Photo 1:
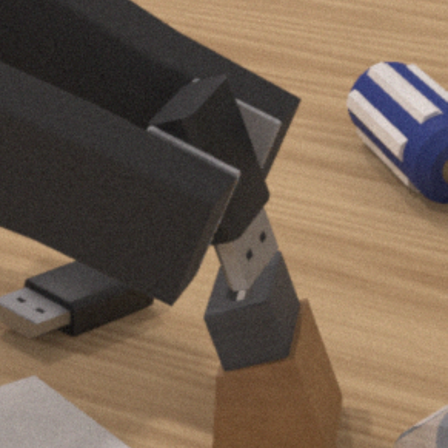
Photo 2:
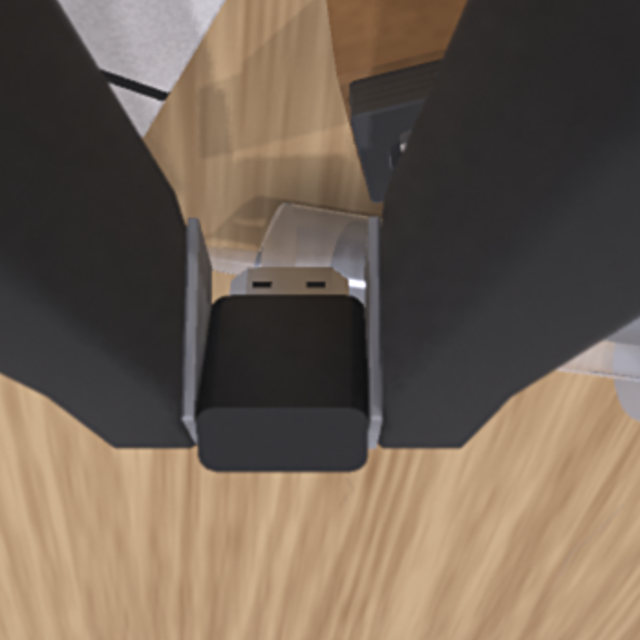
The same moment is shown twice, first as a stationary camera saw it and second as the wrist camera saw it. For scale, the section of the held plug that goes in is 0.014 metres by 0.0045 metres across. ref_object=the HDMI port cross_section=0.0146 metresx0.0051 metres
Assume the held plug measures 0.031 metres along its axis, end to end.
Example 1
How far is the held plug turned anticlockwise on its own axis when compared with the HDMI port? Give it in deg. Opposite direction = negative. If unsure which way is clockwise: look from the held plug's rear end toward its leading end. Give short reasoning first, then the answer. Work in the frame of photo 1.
Across its leading end, its midline runs from (239, 272) to (264, 269)
Matched to the HDMI port, that would run from (238, 274) to (265, 267)
So it's rolled about 14° clockwise
So: -14
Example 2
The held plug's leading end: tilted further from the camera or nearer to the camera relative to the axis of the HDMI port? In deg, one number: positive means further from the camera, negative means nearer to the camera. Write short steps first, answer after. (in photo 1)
If it were straight, the held plug would be seen about 68° from end-on
It's seen about 68° from end-on
Its rear end leans 68 - 68 = 0°
So: 0
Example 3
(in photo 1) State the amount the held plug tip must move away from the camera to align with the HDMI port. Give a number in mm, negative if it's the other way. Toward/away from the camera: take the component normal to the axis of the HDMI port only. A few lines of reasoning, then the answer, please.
Photo 1: leading end at (252, 271), HDMI port at (242, 282)
Photo 2: leading end at (290, 282), HDMI port at (448, 142)
Let g be the gap along the axis, d the offset away from photo 1's camera, and s the offset to the right in photo 1
s ≈ 2.2 mm
In photo 1 it looks 1.2 mm out along the axis: 0.93 g + 0.38 d = 1.2
In photo 2 it looks -21.3 mm across the axis (right is positive): 0.96 d + 0.28 s = -21.3
Solving: g = 10.6 mm, d = -22.8 mm
So: +22.8
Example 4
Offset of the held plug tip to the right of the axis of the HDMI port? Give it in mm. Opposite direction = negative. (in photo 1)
+2.2
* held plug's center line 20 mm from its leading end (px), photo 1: (211, 160)
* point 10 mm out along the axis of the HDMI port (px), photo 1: (223, 232)
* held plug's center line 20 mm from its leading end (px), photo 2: (285, 379)
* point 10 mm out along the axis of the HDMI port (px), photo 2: (455, 179)
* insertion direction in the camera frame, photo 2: [0.02, -0.59, 0.81]
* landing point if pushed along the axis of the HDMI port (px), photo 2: (292, 240)
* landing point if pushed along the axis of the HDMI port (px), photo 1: (273, 327)
